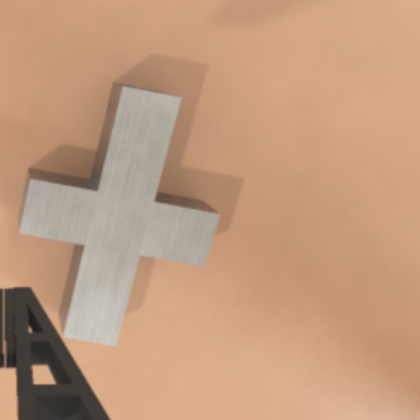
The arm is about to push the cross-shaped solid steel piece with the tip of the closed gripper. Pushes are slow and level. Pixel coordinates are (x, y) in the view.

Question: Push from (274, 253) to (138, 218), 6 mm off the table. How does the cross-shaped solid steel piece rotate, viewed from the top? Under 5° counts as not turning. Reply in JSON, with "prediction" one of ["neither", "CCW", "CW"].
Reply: {"prediction": "neither"}
